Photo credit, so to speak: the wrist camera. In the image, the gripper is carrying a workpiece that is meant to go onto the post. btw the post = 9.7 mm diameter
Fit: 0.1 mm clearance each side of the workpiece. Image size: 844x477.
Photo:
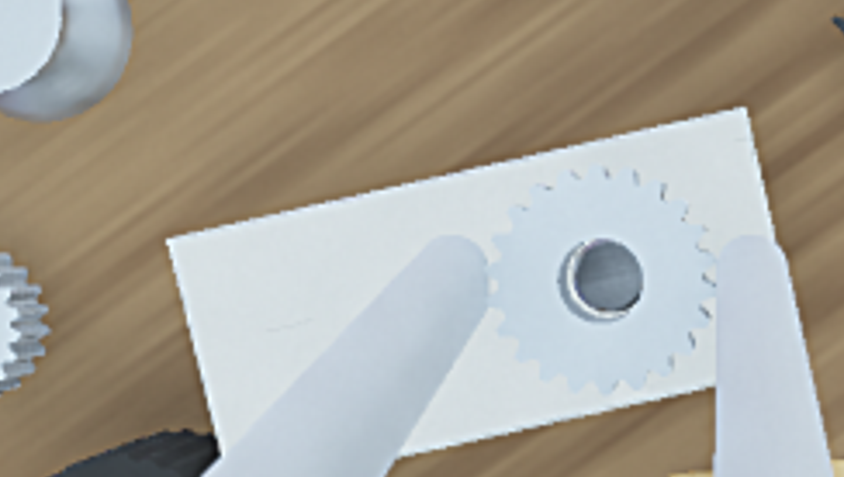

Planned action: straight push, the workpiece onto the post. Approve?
Yes. It's lined up and straight, so guide it straight on.
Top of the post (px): [609, 275]
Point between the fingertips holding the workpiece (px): [603, 278]
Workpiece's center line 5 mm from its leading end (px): [603, 279]
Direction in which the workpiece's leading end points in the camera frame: [0.00, -0.05, 1.00]
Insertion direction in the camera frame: [0.00, -0.06, 1.00]
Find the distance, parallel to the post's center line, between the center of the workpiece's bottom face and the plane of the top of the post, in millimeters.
Unclear when looking along the axis: probably 0 to 8 mm. A look from the side would settle it.
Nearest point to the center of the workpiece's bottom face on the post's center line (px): [607, 276]
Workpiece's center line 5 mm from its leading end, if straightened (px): [603, 279]
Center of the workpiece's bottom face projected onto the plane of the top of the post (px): [609, 275]
